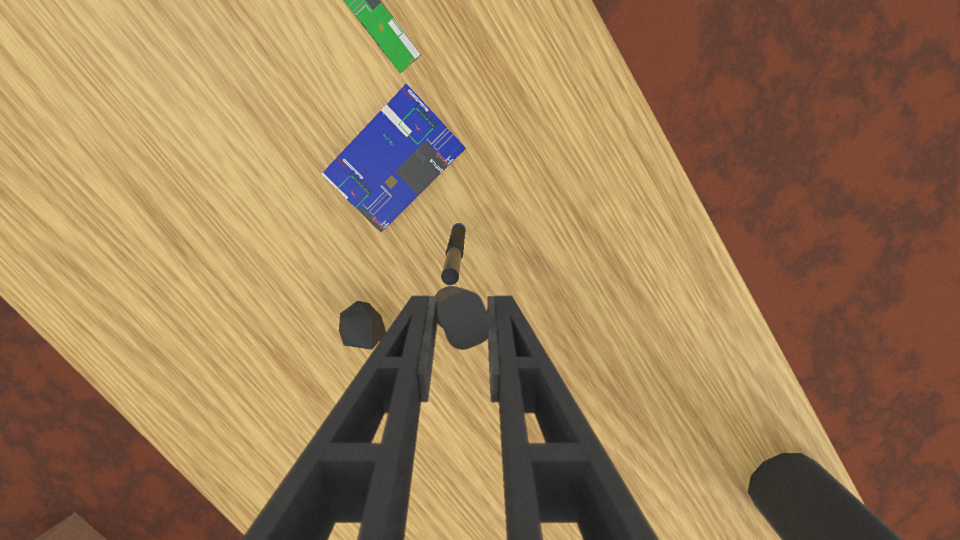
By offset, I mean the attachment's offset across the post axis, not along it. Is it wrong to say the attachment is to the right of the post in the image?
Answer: No
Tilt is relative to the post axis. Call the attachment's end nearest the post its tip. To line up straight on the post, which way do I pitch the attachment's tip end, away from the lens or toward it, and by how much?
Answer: Toward the lens, 17°
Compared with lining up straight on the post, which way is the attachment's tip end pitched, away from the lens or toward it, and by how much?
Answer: Away from the lens, 17°
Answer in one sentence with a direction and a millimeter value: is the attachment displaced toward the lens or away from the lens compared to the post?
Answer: It is displaced 5.8 mm toward the lens.
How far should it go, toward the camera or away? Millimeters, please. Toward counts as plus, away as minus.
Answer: -5.8 mm
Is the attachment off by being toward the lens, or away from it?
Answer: Toward the lens, 5.8 mm.
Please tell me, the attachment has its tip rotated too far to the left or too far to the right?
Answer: Too far to the left.
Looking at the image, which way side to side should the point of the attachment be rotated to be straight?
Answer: Right
